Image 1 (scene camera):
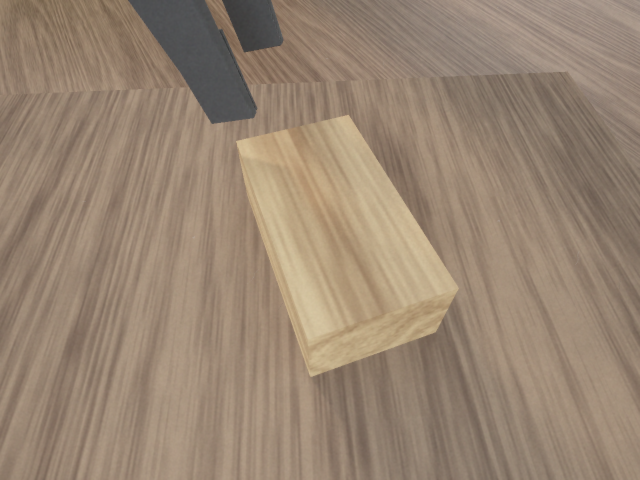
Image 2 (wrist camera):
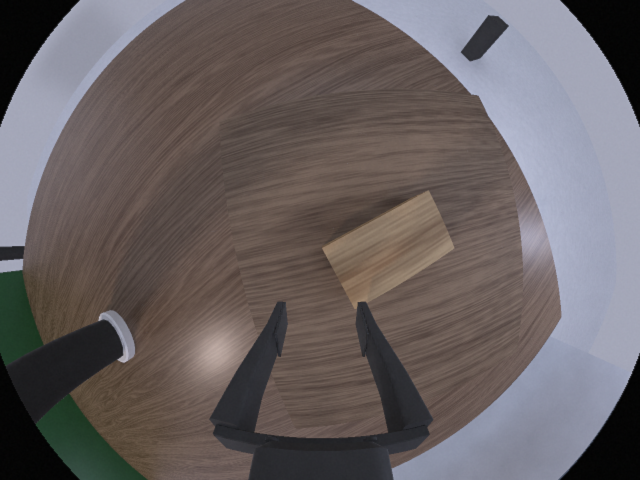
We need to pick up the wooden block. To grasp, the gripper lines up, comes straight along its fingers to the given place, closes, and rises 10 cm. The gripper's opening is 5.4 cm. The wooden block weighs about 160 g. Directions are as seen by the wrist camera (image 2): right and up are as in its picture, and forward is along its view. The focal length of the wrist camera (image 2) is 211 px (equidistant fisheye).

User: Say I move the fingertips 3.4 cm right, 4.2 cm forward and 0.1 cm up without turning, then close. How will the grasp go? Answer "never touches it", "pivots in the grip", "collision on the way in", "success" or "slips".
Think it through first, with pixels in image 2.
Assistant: Open fingertips: [328, 298] and [382, 296]
Their height above the table: 1.4 cm
Way in: clear.
The fingers overlap it by 2.6 cm from their tips.
They meet a corner or a slope.
That's too steep for friction to hold.
Answer: slips

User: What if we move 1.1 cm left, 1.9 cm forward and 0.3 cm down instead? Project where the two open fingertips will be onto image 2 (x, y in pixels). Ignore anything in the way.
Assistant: [277, 308] and [340, 309]

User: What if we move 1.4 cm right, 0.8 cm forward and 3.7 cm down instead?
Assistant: [305, 350] and [368, 348]

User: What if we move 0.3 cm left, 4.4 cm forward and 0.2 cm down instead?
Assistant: [290, 300] and [345, 300]

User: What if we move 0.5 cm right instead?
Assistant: [293, 313] and [362, 313]

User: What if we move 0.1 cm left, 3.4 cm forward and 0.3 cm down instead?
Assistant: [291, 303] and [349, 303]

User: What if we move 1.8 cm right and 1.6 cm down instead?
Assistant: [309, 332] and [376, 330]

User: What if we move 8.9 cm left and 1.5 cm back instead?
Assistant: [180, 309] and [237, 317]
